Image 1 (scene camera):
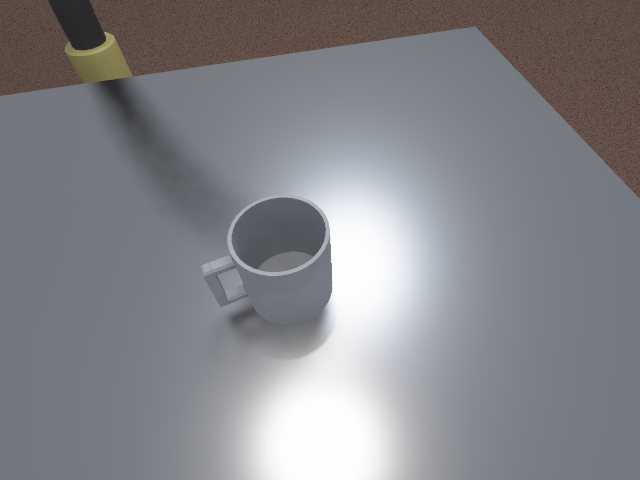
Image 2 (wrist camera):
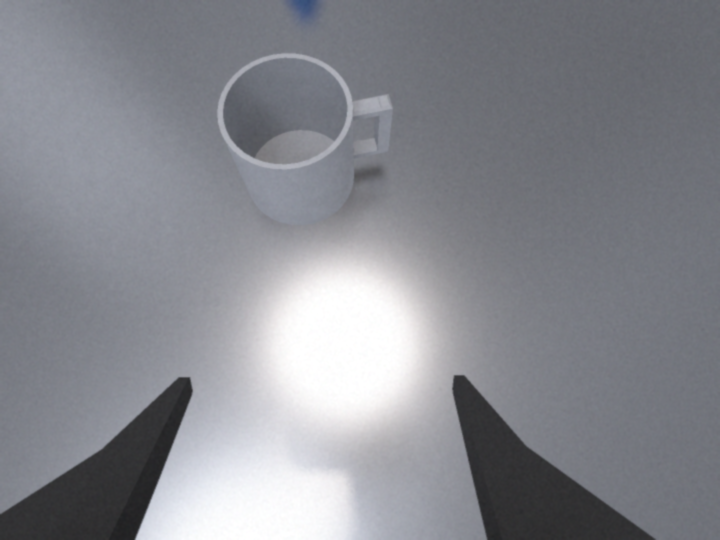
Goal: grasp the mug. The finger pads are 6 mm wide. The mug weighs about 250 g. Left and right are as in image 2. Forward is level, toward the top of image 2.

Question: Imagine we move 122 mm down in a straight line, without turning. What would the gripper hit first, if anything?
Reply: Nothing
